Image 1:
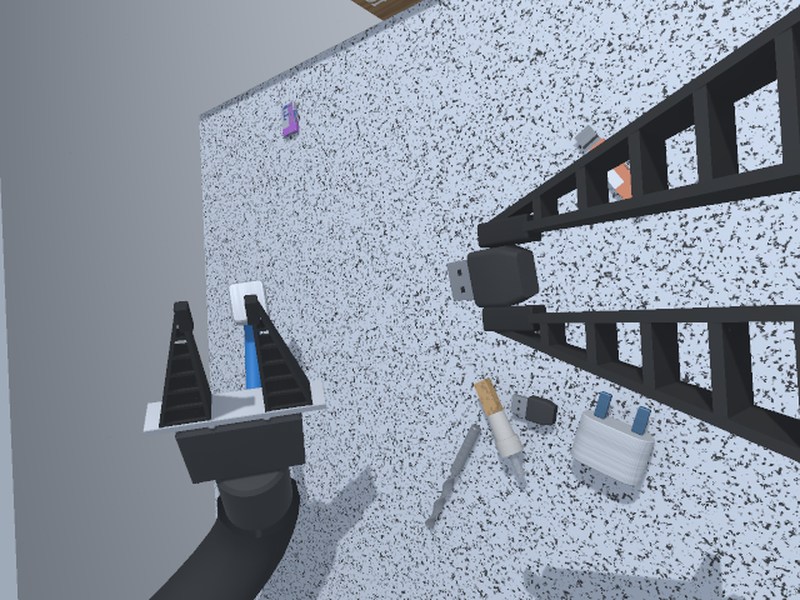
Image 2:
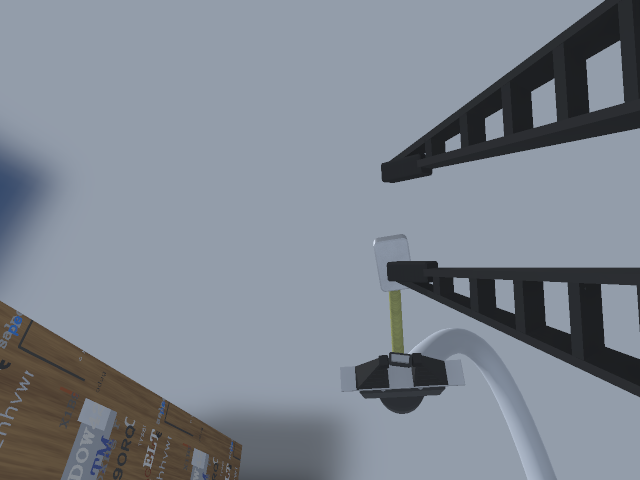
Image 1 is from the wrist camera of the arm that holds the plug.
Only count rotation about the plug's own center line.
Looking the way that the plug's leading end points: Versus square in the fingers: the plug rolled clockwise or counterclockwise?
Counterclockwise

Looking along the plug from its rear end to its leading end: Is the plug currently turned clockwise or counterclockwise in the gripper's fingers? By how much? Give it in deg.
Counterclockwise, 10°

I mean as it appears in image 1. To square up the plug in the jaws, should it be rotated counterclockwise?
No

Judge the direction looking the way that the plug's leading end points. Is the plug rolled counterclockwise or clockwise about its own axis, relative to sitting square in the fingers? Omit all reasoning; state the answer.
Counterclockwise

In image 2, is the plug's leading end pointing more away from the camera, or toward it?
Toward
